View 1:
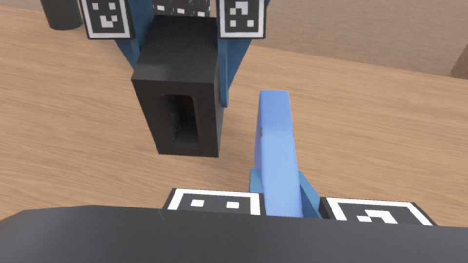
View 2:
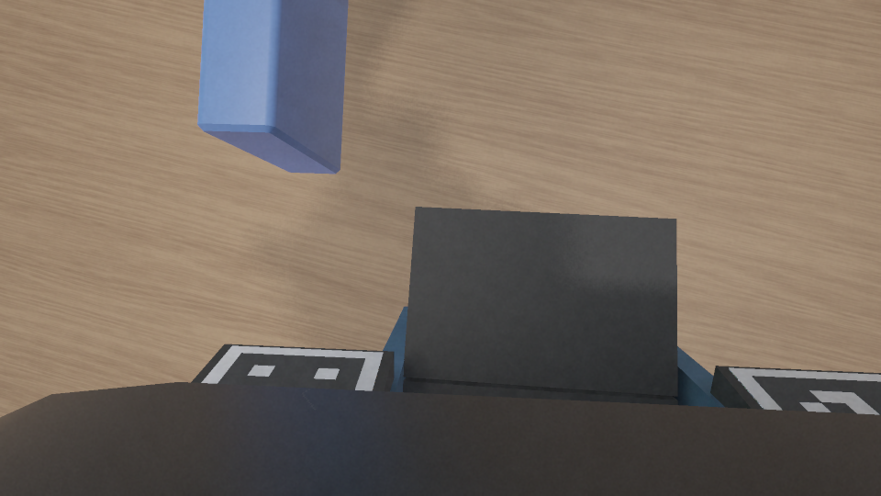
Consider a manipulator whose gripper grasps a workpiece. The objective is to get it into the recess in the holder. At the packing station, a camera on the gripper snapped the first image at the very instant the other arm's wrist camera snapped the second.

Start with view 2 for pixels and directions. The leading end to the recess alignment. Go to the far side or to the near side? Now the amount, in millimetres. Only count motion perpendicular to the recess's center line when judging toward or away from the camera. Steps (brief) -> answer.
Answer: View 2: leading end at [281, 156], recess at [525, 249]
View 1: leading end at [269, 122], recess at [181, 124]
Let g be the gap along the axis, d the offset away from view 2's camera, and s the offset to the right in view 2
s ≈ -36.5 mm
In view 2 it looks 11.4 mm out along the axis: 0.99 g - 0.17 d - 0.04 s = 11.4
In view 1 it looks -6.9 mm out along the axis: 0.81 g + 0.54 d + 0.22 s = -6.9
Solving: g = 8.3 mm, d = -10.3 mm
So: 10.3 mm to the far side
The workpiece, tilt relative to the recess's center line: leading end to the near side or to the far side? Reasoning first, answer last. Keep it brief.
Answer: Leading end at [281, 156]
20 mm back along its center line: [288, 11]
If it were straight, that would be at [297, 22]
The difference has a component of 11.8 px to the near side
At about 4.25 px/mm, that's 11.8 / 4.25 = 2.8 mm
Its tail end leans asin(2.8 / 20) = 8° that way, so its leading end points to the far side
So: far side
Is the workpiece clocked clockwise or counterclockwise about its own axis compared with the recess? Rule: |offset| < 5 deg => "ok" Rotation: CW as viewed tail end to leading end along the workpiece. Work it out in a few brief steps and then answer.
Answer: Across its leading end, its midline runs from [254, 155] to [309, 157]
Matched to the recess, that would run from [254, 155] to [309, 157]
So it's rolled about 0°
So: ok
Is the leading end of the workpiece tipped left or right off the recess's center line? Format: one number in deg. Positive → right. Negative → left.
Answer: 2
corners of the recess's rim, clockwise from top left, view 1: [160, 97], [191, 99], [199, 146], [174, 145]
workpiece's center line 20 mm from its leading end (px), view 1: [271, 168]
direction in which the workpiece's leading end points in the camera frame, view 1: [0.05, -0.72, 0.69]
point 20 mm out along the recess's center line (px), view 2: [530, 128]
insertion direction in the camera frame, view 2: [-0.06, 0.98, -0.17]
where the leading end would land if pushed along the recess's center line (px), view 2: [274, 217]
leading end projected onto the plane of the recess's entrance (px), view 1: [269, 104]
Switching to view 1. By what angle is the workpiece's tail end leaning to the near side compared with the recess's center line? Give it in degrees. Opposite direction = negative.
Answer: 8
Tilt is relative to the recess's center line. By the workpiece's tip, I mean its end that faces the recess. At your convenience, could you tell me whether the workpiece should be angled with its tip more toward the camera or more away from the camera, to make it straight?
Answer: Toward
